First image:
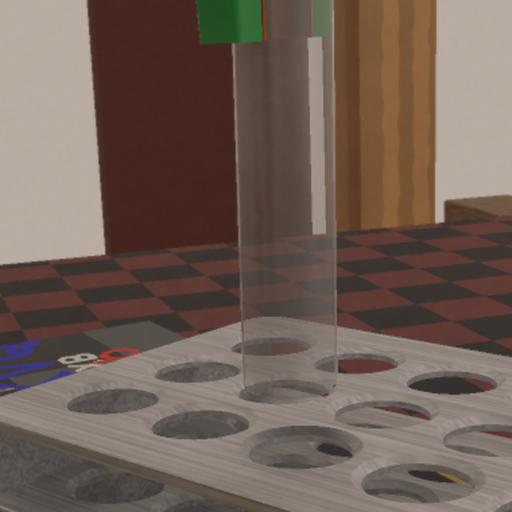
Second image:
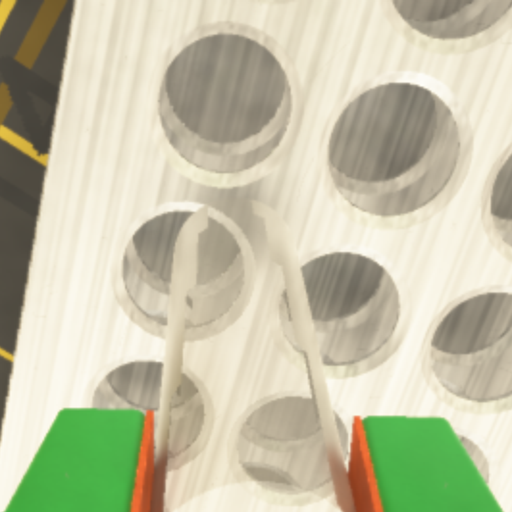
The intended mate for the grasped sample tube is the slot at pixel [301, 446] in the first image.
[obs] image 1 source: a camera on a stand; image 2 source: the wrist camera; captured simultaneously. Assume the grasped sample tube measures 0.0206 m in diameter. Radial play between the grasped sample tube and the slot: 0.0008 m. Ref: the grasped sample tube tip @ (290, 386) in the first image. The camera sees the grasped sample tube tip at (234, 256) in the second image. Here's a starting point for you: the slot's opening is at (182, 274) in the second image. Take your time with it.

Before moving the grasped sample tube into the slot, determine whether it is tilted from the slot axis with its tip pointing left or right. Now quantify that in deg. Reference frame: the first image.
0 degrees
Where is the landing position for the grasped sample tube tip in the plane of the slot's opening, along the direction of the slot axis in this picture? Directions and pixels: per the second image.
(234, 238)
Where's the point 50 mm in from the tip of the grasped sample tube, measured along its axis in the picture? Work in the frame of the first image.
(285, 156)
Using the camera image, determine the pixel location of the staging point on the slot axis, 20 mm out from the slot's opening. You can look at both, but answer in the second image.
(178, 315)
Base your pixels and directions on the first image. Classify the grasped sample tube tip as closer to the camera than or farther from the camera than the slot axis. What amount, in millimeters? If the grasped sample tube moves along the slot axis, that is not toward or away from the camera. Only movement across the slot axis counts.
farther, 11 mm
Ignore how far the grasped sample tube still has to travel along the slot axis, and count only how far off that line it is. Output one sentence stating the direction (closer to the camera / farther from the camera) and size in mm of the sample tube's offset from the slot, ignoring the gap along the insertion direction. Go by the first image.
The sample tube is 11 mm farther from the camera.
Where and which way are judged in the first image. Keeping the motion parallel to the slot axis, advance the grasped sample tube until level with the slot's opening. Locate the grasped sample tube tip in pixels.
(291, 428)
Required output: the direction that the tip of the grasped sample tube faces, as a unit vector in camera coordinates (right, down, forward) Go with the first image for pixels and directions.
[0.02, 0.96, 0.27]
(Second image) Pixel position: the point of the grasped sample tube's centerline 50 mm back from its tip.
(243, 384)
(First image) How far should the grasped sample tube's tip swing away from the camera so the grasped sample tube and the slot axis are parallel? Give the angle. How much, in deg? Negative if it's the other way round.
1
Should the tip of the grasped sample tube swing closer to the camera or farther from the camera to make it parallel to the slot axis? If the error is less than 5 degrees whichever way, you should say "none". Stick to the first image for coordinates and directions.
none
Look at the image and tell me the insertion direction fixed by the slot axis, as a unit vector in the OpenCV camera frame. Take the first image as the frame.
[0.03, 0.96, 0.28]
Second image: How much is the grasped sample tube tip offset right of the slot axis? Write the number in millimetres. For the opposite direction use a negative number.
9
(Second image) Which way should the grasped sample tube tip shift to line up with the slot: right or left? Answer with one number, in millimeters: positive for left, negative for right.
9
